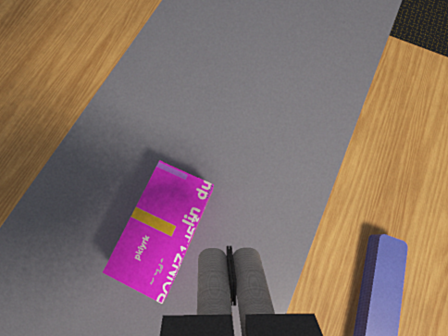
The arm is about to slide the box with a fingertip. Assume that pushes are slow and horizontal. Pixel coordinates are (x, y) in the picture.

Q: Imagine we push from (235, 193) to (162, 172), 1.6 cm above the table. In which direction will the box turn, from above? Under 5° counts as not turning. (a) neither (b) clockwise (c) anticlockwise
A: c

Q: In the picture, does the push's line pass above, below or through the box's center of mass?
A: Above it

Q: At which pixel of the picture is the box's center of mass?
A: (163, 227)

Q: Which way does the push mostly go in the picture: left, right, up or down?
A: left
